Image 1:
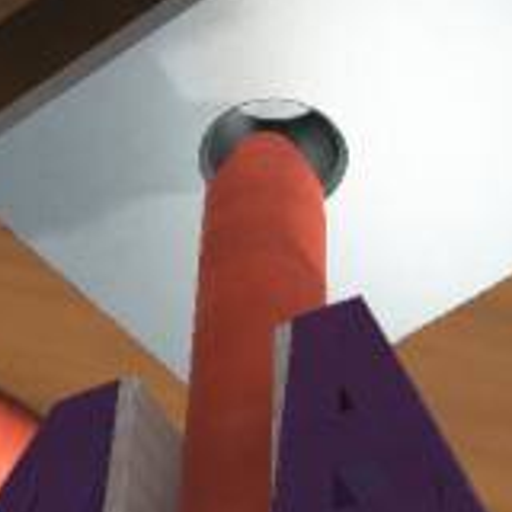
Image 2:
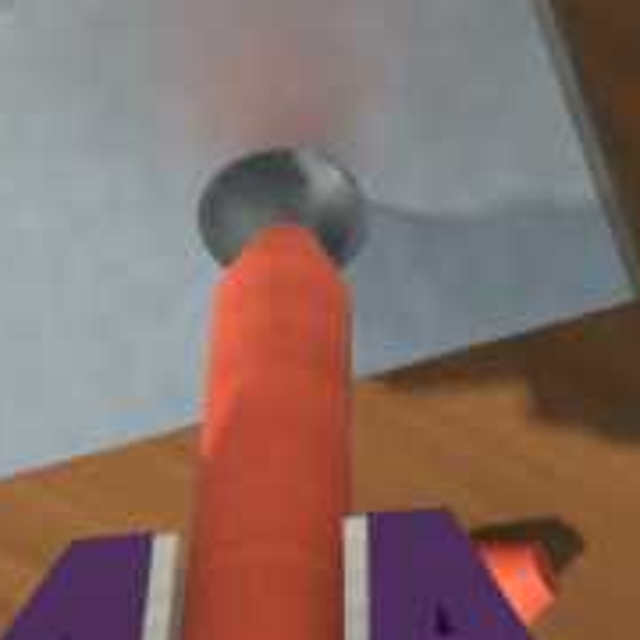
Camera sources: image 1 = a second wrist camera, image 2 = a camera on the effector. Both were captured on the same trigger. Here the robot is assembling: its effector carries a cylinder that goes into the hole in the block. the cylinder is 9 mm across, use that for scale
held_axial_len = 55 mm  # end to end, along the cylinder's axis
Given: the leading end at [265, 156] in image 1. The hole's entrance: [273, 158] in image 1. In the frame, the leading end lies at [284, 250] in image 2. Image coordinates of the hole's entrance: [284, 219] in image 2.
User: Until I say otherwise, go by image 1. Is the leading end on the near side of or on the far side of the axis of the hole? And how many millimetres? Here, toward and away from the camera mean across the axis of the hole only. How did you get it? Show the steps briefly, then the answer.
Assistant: Image 1: leading end at [265, 156], hole at [273, 158]
Image 2: leading end at [284, 250], hole at [284, 219]
Let g be the gap along the axis, d the offset away from image 1's camera, and s the offset to the right in image 1
s ≈ -0.6 mm
In image 1 it looks -0.2 mm out along the axis: 0.65 g + 0.76 d = -0.2
In image 2 it looks 2.0 mm out along the axis: 0.61 g - 0.76 d - 0.24 s = 2.0
Solving: g = 1.3 mm, d = -1.4 mm
So: 1.4 mm to the near side

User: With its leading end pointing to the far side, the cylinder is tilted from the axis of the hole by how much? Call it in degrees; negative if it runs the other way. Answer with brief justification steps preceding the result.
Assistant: Leading end at [265, 156]
30 mm back along its center line: [256, 480]
If it were straight, that would be at [257, 492]
The difference has a component of 11.5 px to the near side
At about 11.69 px/mm, that's 11.5 / 11.69 = 1.0 mm
Its back end leans asin(1.0 / 30) = 2° that way, so its leading end points to the far side
So: 2
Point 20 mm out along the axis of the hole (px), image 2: [276, 433]
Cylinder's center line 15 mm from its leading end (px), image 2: [277, 414]
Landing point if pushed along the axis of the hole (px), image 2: [285, 237]
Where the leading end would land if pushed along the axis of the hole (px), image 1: [266, 144]

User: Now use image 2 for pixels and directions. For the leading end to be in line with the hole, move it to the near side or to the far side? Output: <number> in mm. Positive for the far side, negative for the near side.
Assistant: -1.5

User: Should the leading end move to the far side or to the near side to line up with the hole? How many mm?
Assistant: 1.5 mm to the near side
